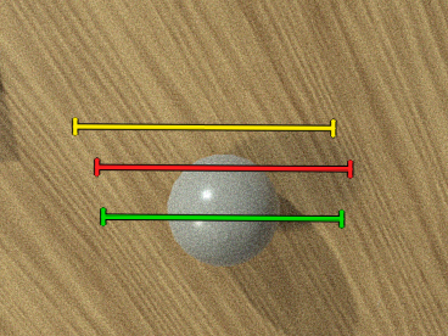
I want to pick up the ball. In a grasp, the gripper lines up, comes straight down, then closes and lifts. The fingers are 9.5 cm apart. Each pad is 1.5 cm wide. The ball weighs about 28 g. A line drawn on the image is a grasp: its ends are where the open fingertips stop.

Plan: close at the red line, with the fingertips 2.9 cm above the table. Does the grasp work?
No
